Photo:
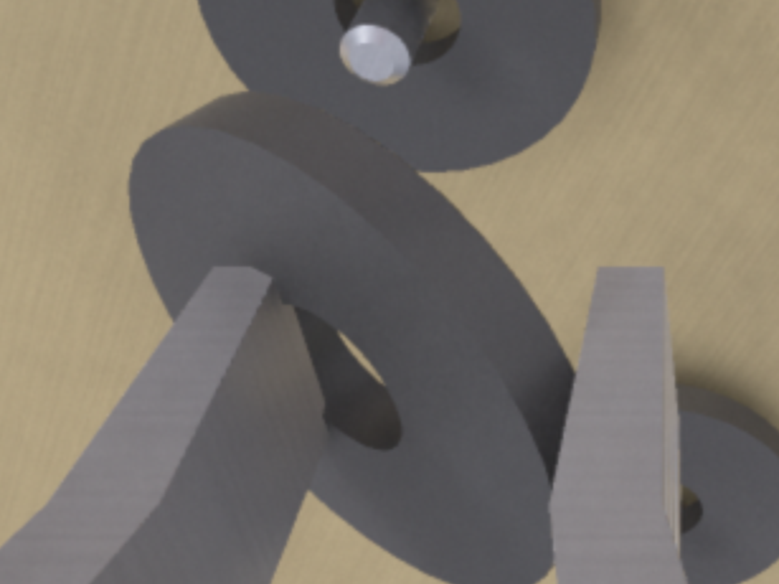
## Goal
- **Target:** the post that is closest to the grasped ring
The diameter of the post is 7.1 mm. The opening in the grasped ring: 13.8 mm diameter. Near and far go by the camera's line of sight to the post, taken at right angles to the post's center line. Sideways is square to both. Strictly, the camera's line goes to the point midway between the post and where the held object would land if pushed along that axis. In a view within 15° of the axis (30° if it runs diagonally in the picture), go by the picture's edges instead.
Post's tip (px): (371, 61)
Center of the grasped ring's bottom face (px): (386, 338)
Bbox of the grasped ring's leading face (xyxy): [187, 90, 605, 548]
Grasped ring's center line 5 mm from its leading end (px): (337, 377)
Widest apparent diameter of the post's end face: 47 px
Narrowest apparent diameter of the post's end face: 36 px
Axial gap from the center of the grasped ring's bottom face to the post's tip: 42.4 mm
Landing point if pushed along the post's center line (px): (492, 59)
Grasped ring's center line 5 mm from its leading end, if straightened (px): (369, 383)
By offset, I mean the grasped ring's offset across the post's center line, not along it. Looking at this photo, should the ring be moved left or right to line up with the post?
It should be moved left.
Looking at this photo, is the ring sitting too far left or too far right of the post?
It's sitting too far right.
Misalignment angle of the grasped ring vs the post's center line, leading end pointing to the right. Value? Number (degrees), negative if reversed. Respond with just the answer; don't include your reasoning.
27
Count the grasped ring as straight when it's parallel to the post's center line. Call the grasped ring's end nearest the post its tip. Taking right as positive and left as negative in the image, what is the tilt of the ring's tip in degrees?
27°
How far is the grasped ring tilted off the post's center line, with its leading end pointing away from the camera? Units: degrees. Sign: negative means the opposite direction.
-18
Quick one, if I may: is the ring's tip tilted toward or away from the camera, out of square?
Toward
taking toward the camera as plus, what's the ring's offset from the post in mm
+6.6 mm
